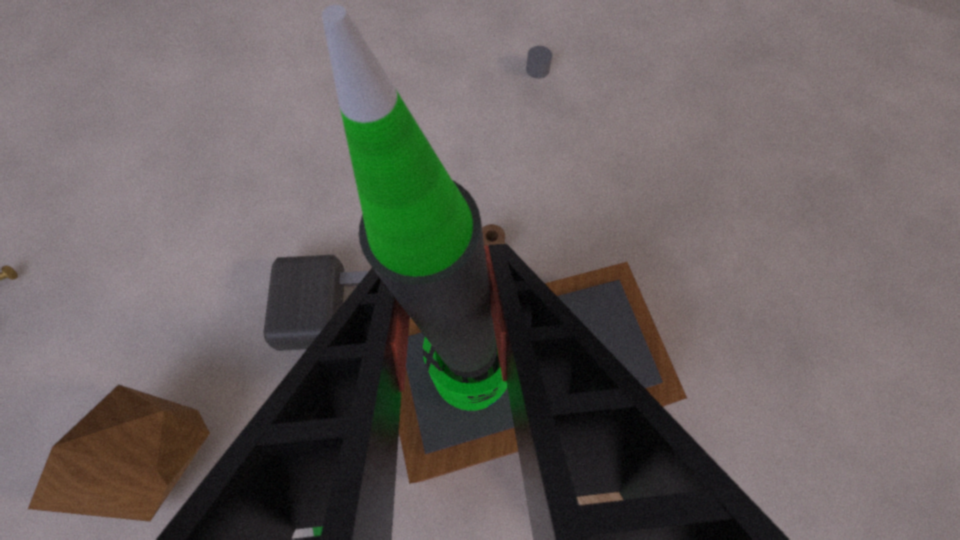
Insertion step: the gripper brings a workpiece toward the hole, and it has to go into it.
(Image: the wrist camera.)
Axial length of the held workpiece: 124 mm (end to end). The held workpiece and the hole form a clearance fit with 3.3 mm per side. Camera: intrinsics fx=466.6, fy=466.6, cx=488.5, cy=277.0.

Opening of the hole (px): (470, 347)
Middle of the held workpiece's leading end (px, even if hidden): (470, 351)
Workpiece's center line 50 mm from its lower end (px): (452, 307)
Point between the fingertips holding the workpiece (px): (447, 269)
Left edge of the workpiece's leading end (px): (446, 351)

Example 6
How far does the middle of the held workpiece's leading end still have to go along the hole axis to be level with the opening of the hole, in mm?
Can't tell exactly from nearly end-on: probably 0 to 12 mm. A look from the side would help.
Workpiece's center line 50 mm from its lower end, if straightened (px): (466, 296)
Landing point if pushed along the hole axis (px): (470, 355)

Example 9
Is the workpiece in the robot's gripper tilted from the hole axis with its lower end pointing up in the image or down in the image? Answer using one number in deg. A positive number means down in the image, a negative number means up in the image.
-3

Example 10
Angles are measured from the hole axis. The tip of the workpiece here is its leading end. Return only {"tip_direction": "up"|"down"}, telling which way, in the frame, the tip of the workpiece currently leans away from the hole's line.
{"tip_direction": "up"}

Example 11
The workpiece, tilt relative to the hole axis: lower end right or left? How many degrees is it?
Right, 3°

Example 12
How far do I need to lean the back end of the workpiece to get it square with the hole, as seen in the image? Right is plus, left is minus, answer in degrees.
3°

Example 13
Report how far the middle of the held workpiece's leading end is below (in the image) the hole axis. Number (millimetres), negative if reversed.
2.5

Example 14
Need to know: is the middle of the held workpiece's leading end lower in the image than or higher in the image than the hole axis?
Lower
